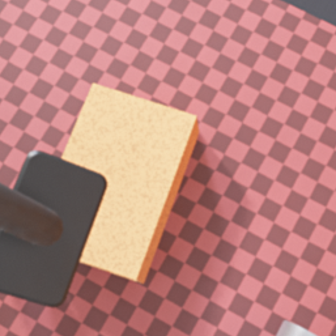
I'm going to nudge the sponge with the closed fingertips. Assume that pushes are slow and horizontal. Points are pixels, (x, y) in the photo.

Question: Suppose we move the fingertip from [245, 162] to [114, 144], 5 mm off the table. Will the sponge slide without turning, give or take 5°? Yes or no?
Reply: No
